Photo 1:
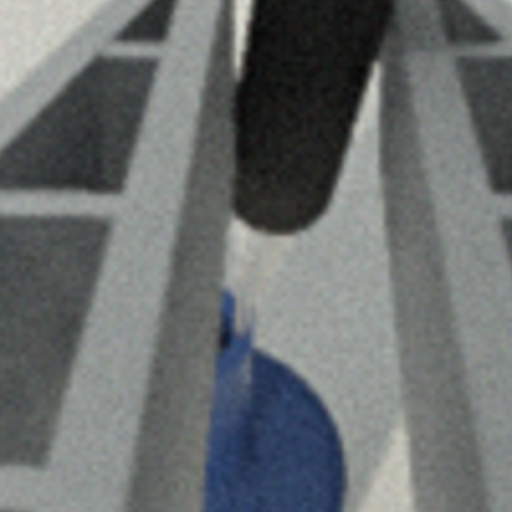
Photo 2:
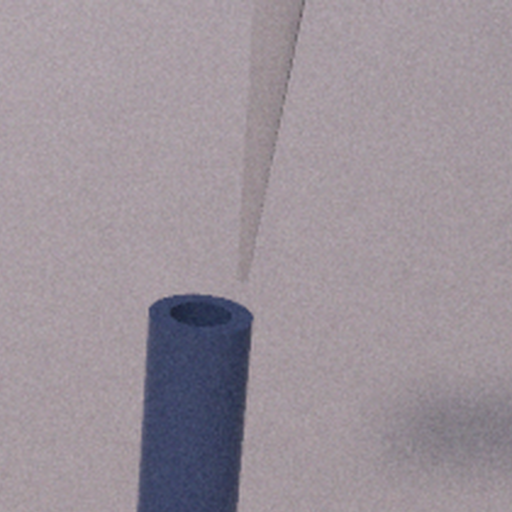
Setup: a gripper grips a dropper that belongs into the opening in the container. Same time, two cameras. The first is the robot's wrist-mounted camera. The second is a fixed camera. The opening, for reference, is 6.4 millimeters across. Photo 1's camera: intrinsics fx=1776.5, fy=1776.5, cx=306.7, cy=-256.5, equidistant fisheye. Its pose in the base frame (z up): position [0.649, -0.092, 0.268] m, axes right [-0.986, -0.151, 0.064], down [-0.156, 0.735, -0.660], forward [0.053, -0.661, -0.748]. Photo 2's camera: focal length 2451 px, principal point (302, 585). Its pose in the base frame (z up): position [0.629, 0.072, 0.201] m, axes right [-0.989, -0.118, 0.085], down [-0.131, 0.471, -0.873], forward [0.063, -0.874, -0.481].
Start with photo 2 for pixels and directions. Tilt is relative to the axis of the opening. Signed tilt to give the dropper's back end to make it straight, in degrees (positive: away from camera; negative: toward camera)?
+4°
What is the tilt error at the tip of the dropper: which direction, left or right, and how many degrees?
Left, 3°
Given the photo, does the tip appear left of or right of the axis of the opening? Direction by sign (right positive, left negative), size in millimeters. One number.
4
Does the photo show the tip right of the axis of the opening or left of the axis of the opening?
Right
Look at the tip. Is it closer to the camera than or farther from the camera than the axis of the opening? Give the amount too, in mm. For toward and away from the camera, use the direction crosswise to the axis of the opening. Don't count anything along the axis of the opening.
2 mm closer
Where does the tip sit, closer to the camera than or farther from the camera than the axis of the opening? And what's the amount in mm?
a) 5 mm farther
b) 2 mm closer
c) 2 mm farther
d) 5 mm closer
b
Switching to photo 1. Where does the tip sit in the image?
(240, 330)
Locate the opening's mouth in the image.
(200, 330)
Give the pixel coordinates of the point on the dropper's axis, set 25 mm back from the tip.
(263, 239)
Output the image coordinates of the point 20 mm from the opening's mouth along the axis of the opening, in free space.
(203, 245)
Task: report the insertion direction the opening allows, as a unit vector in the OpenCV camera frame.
[-0.06, 0.66, 0.75]
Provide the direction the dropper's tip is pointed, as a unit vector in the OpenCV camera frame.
[-0.11, 0.60, 0.80]
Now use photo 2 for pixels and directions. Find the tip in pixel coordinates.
(242, 279)
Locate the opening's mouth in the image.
(200, 314)
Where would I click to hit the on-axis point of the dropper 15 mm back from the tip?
(260, 141)
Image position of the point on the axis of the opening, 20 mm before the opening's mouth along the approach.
(214, 125)
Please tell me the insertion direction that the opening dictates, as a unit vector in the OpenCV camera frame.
[-0.08, 0.87, 0.48]
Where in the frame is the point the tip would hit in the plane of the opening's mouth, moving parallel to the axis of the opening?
(238, 323)
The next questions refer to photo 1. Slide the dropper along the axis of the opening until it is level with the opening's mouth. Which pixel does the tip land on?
(238, 349)
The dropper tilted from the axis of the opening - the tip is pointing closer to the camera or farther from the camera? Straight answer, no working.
Farther
